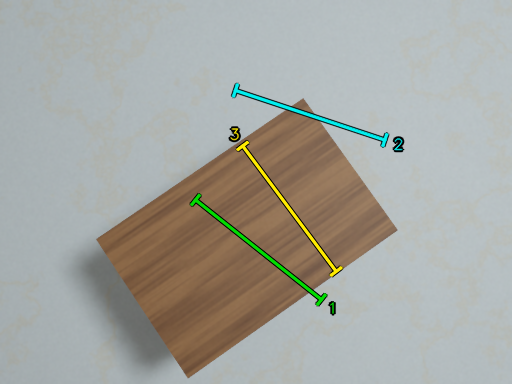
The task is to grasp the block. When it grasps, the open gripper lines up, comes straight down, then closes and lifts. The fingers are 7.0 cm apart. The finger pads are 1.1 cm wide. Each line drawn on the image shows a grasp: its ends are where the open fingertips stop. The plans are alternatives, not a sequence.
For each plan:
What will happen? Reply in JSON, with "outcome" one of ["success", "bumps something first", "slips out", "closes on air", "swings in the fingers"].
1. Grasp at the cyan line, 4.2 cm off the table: {"outcome": "slips out"}
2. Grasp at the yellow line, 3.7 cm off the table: {"outcome": "success"}
